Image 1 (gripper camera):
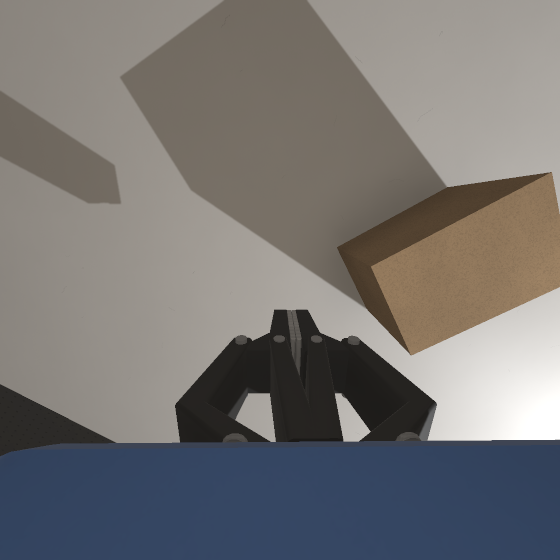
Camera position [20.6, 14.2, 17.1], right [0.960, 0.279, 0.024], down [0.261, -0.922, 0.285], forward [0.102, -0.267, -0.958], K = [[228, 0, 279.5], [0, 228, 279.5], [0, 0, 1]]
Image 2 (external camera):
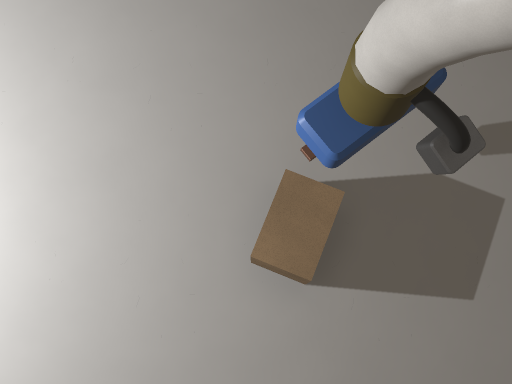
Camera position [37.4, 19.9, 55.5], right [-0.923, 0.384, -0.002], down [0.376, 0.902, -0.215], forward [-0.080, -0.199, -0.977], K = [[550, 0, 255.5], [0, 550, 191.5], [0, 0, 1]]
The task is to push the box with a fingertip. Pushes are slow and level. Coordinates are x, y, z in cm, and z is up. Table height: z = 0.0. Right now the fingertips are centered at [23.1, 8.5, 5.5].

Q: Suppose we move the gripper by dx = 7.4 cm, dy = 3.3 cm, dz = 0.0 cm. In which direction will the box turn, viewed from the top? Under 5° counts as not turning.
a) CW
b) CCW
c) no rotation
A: b
